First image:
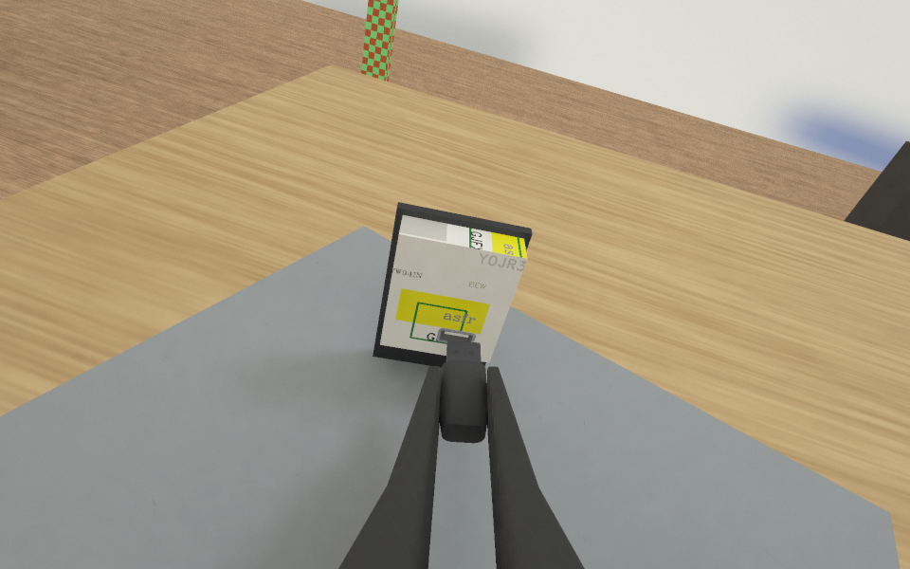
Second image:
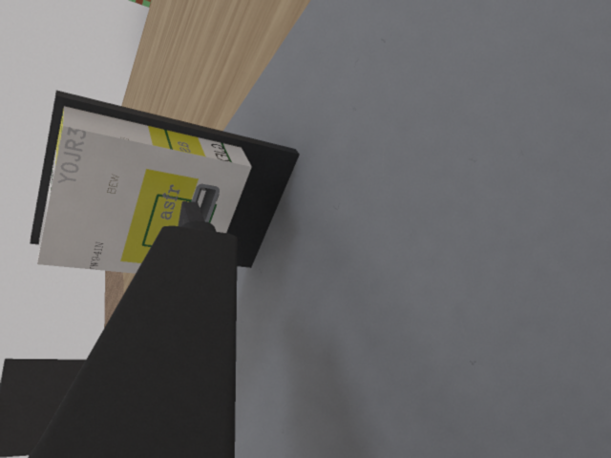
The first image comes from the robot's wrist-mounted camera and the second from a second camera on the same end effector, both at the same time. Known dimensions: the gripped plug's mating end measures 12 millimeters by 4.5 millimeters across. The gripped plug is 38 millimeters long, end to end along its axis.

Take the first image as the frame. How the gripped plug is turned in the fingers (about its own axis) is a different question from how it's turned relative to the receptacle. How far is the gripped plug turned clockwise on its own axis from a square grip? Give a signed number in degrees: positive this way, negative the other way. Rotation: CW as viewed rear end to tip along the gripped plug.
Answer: +5

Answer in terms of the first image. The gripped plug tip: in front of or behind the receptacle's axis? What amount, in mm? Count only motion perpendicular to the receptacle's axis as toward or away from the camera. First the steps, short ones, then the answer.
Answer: The first image: tip at [463, 345], receptacle at [456, 337]
The second image: tip at [186, 219], receptacle at [202, 205]
Let g be the gap along the axis, d the offset away from the first image's camera, and s the offset to the right in the first image
s ≈ 2.8 mm
In the first image it looks 2.9 mm out along the axis: 0.68 g + 0.73 d - 0.01 s = 2.9
In the second image it looks -5.4 mm across the axis (right is positive): 0.94 d + 0.35 s = -5.4
Solving: g = 11.6 mm, d = -6.8 mm
Final answer: in front, 6.8 mm

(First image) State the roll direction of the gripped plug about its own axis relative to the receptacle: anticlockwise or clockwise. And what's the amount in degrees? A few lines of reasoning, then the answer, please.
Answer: Across its tip, its midline runs from [446, 344] to [479, 346]
Matched to the receptacle, that would run from [447, 343] to [479, 348]
So it's rolled about 7° anticlockwise
Final answer: anticlockwise, 7°

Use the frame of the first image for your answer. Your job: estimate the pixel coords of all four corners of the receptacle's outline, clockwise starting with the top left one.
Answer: [441, 330], [473, 335], [470, 344], [439, 339]

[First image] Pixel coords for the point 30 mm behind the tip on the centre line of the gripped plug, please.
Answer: [463, 412]

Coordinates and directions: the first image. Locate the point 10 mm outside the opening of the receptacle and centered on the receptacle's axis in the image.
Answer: [455, 355]

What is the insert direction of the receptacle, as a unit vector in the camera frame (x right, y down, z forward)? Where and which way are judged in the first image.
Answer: [0.02, -0.60, 0.80]

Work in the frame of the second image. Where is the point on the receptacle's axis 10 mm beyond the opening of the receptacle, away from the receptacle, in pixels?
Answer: [208, 223]

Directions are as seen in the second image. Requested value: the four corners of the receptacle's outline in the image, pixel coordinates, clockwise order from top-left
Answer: [200, 186], [216, 189], [204, 223], [188, 221]

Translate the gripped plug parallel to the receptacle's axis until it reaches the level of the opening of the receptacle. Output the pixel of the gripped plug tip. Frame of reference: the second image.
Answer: [180, 198]

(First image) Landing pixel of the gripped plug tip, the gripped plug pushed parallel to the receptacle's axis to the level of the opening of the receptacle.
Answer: [463, 324]

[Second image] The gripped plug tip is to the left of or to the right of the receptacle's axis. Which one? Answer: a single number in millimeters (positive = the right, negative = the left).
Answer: -5.5

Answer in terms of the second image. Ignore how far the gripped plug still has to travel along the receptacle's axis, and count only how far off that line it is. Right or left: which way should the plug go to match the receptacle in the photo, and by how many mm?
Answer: Right, 5.5 mm
